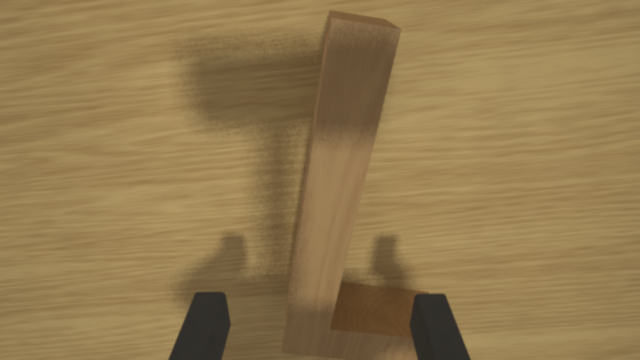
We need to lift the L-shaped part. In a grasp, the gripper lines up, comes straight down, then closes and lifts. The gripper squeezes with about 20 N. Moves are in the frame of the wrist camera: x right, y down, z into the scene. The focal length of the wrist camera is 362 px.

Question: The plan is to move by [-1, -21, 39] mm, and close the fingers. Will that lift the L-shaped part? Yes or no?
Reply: Yes

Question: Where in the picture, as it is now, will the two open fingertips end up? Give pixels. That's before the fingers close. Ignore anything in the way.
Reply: [248, 229] and [386, 229]

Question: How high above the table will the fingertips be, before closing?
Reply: 9 mm
